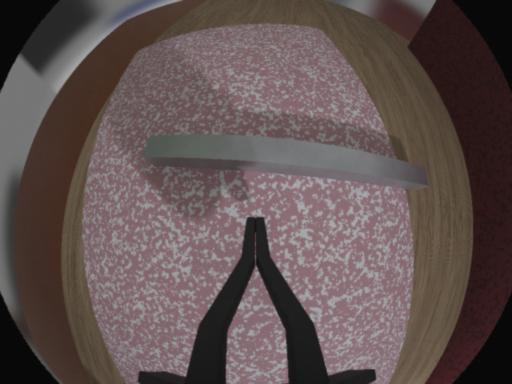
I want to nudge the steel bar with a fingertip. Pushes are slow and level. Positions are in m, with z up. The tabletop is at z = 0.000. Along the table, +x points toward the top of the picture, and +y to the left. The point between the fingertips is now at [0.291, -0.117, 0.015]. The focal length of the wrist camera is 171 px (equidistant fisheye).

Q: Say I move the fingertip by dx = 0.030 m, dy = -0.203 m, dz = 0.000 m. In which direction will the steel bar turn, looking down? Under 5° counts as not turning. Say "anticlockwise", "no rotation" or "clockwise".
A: no rotation

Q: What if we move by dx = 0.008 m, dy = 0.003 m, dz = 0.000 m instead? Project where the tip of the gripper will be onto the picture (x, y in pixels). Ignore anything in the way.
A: [250, 211]

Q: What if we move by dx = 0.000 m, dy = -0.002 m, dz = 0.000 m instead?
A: [258, 223]

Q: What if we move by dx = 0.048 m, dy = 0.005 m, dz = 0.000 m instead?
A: [248, 154]

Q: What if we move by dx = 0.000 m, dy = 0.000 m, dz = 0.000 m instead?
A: [255, 223]

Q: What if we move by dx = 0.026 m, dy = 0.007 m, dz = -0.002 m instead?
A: [244, 184]

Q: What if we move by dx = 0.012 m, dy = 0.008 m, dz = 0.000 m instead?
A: [243, 204]
